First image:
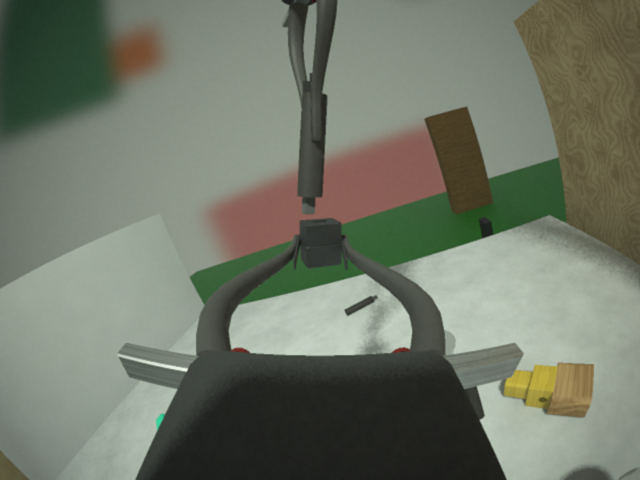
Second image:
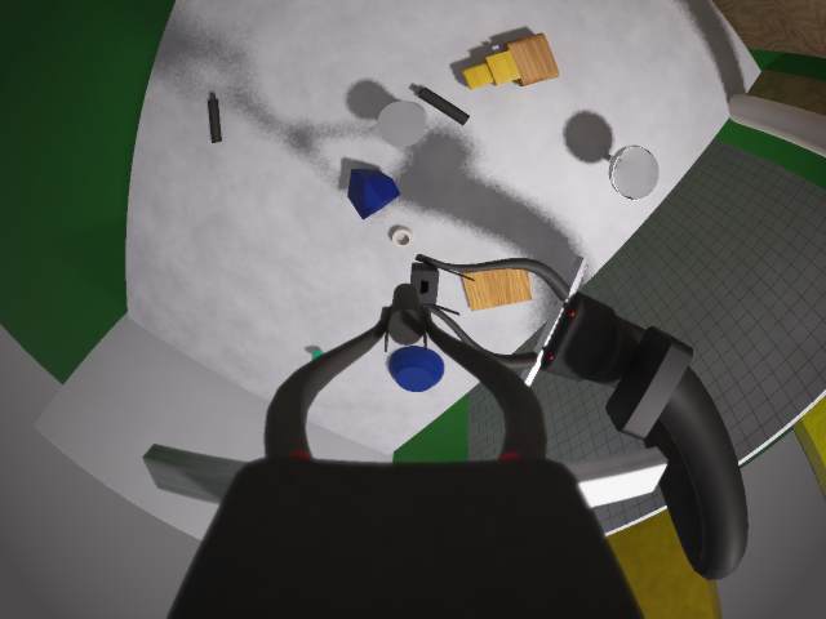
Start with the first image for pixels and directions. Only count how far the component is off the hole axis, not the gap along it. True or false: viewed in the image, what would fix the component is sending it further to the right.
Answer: True

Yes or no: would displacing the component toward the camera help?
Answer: Yes

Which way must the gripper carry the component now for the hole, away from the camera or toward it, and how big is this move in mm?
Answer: Toward the camera, 10 mm.

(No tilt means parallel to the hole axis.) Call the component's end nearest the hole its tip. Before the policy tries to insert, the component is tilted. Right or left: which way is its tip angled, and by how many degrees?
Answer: Left, 4.1 degrees
